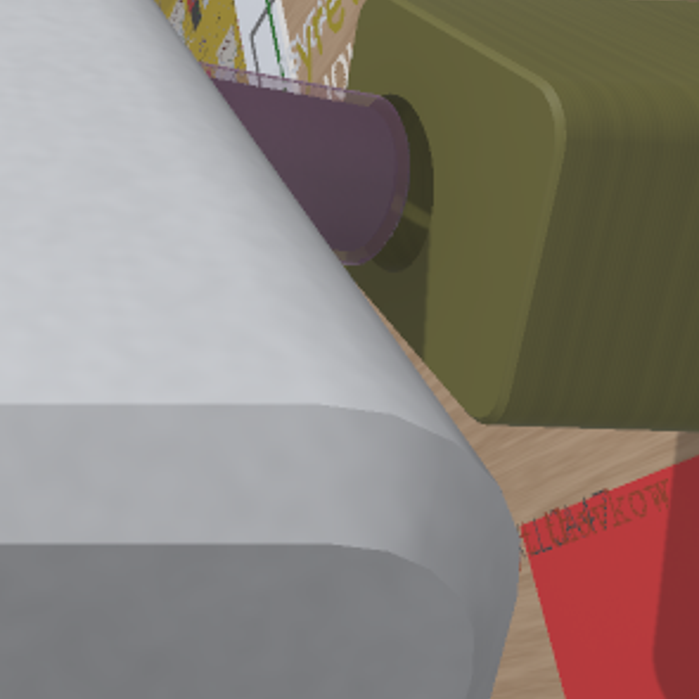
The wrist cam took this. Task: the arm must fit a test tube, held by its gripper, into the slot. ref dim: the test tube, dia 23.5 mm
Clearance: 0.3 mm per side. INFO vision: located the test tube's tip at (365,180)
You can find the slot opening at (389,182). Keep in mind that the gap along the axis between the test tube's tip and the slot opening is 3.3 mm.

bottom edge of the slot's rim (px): (390,272)
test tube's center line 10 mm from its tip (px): (296,167)
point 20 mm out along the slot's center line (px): (243,177)
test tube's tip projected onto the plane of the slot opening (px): (389,181)
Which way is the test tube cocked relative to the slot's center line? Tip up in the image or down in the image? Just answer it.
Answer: down
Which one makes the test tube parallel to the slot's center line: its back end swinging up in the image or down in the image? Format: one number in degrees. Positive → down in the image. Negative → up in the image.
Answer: 8
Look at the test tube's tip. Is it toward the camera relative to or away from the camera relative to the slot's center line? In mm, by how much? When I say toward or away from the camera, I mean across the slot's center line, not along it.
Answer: 0.1 mm toward
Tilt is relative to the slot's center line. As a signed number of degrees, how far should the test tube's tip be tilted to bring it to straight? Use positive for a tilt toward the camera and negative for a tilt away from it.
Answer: +5°
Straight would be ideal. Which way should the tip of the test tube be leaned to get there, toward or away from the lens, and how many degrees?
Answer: Toward the lens, 5°
